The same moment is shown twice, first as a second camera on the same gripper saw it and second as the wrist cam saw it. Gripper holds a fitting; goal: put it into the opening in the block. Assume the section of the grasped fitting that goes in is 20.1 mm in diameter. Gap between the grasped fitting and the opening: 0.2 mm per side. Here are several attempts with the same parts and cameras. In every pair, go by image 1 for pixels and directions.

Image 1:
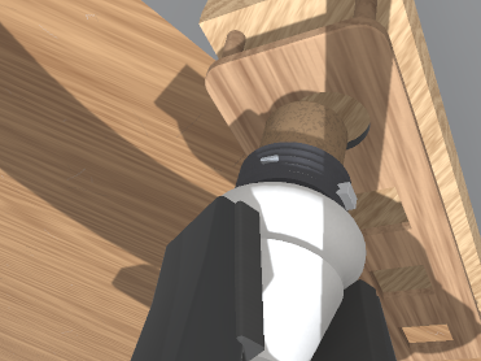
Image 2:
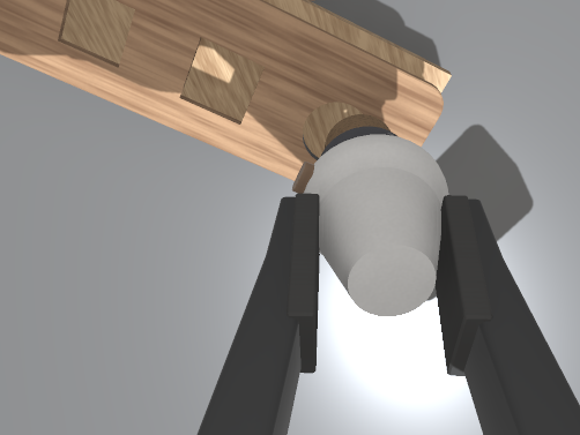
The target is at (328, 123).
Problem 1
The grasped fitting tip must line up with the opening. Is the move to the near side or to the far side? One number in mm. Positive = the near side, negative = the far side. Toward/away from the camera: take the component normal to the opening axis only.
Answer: -4.3
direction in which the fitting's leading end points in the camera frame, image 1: [0.23, -0.82, 0.53]

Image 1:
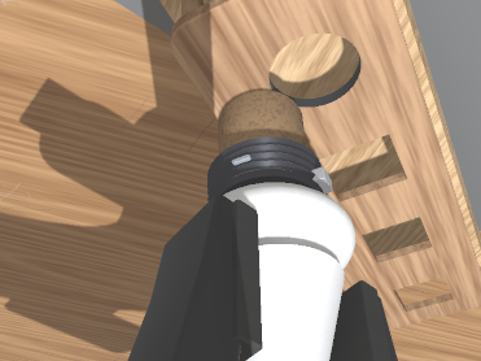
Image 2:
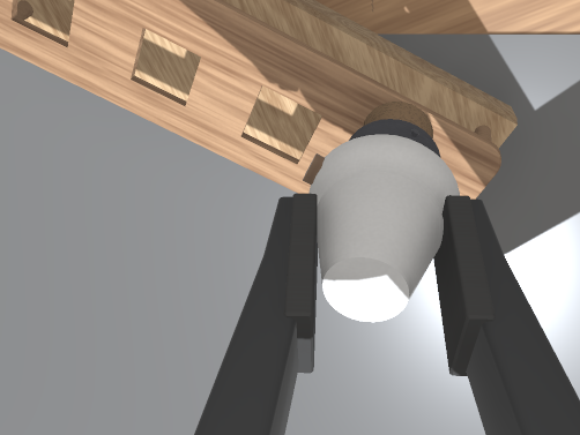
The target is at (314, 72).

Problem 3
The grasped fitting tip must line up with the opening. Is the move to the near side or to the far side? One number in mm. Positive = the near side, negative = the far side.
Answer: +10.6
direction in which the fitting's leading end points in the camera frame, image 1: [-0.02, -0.87, 0.49]

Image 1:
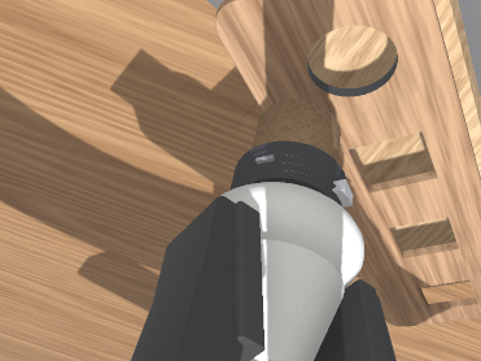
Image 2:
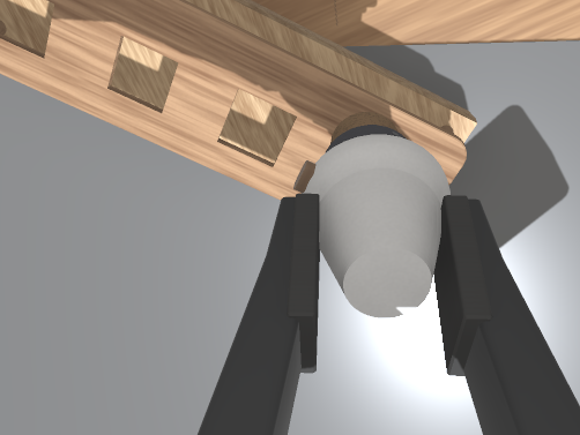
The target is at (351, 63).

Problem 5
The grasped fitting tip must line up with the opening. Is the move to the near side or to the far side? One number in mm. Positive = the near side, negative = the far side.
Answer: +11.7
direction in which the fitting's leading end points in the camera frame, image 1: [0.19, -0.83, 0.52]
